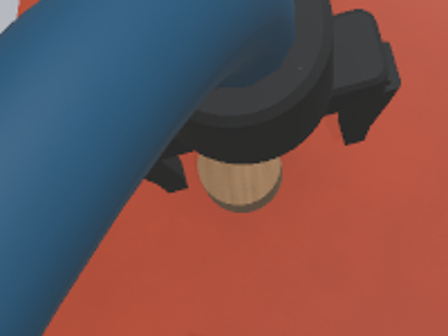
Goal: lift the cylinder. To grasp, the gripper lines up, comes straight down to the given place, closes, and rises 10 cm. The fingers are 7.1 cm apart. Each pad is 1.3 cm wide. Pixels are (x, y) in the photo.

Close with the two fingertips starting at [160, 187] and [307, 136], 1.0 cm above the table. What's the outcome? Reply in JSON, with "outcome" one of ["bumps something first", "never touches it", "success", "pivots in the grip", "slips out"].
{"outcome": "success"}
